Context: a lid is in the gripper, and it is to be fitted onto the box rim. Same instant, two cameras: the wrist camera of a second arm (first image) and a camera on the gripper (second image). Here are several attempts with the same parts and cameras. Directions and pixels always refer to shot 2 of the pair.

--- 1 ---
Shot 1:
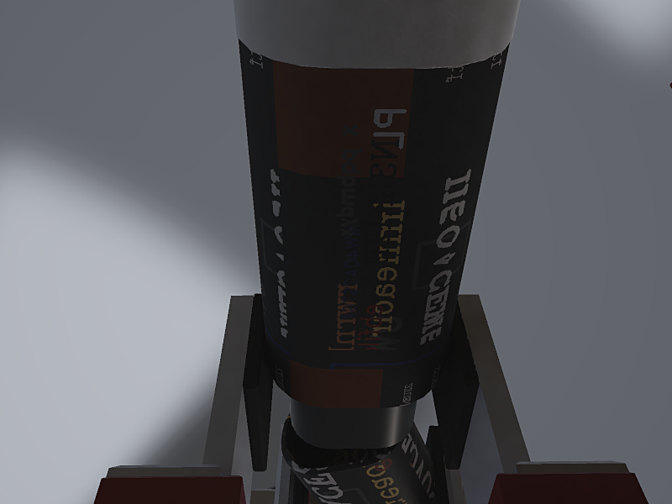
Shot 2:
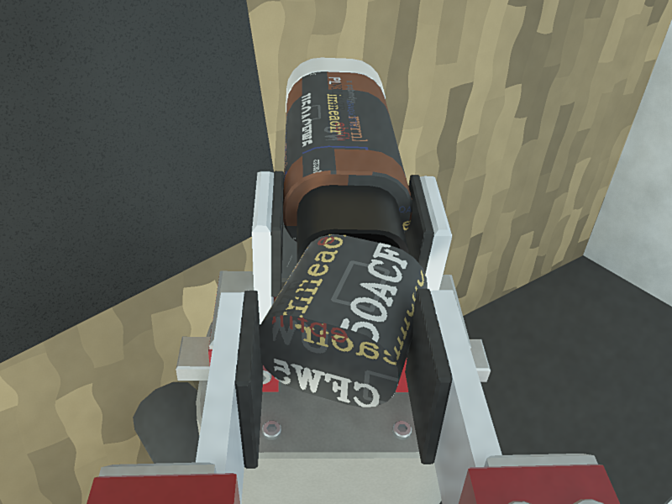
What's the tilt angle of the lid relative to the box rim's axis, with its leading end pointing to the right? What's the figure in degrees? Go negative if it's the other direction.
21
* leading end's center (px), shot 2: [364, 276]
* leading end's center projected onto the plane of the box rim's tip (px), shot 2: [362, 260]
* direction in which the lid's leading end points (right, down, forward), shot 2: [0.32, -0.57, 0.76]
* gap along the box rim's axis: 5.2 mm

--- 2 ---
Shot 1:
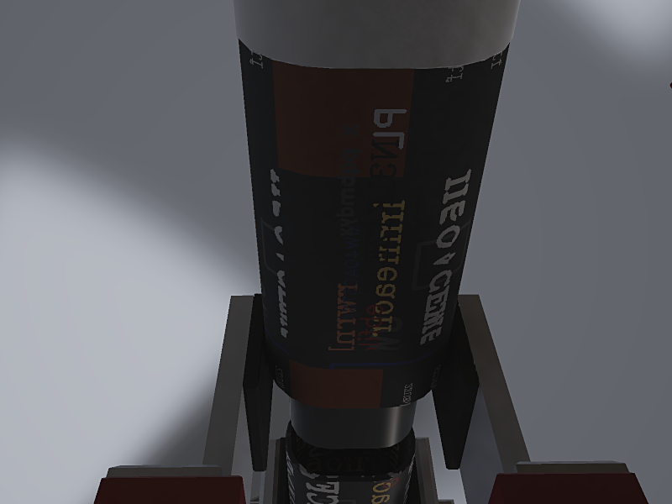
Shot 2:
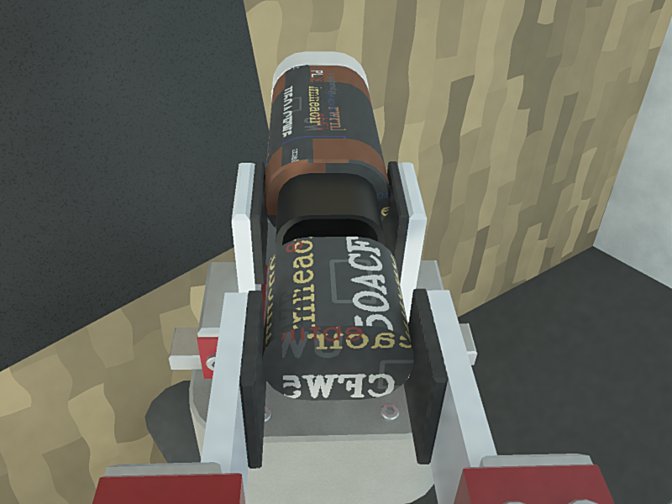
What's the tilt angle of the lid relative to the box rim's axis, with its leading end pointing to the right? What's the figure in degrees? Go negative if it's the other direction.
0
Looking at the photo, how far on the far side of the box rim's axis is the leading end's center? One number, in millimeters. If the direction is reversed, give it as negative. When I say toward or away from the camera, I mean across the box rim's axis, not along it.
0.0
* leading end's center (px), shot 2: [332, 273]
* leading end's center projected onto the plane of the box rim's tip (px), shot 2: [330, 246]
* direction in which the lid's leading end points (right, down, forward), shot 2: [-0.04, -0.61, 0.79]
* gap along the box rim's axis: 9.2 mm

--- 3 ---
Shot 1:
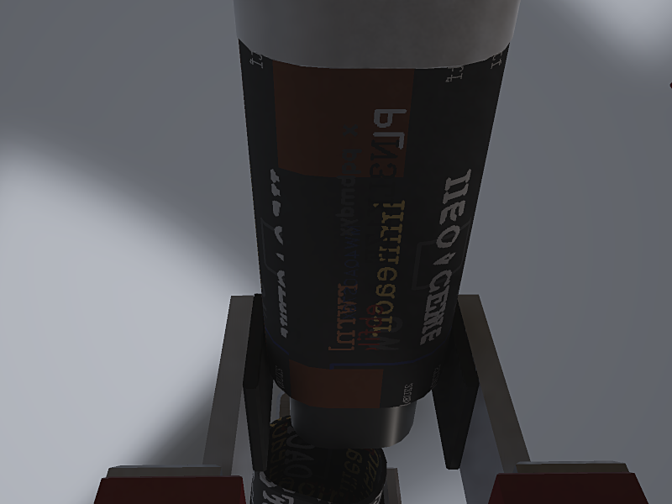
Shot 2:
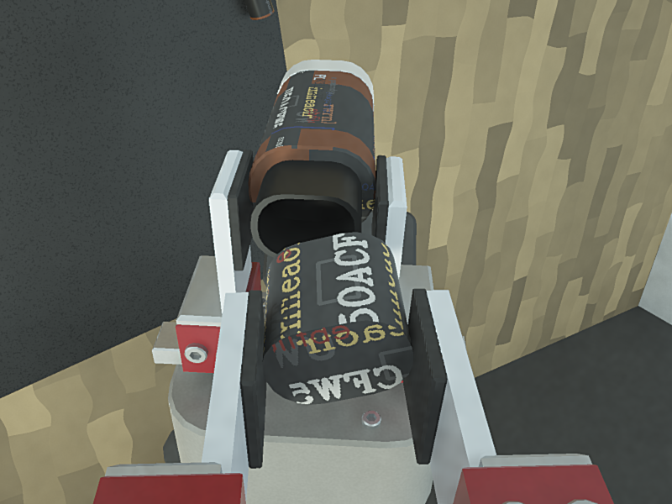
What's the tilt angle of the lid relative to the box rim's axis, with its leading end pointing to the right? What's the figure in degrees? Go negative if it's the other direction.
-6
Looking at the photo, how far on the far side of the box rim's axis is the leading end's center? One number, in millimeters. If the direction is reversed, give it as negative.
4.4
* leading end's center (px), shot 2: [331, 273]
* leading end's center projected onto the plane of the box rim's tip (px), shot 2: [333, 250]
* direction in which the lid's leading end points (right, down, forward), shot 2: [-0.04, -0.61, 0.79]
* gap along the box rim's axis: 8.7 mm
